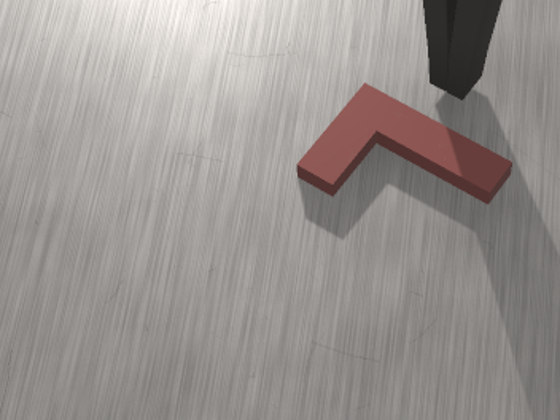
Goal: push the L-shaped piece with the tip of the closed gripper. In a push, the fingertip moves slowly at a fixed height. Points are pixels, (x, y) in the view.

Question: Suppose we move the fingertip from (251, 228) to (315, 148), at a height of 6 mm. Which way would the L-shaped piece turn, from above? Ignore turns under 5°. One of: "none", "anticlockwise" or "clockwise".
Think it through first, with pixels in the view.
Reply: In the view, it goes mostly up.
The center of mass is at (398, 146).
The push's line passes left of the center of mass.
Pushing up, left of the center of mass, turns it clockwise.
Answer: clockwise
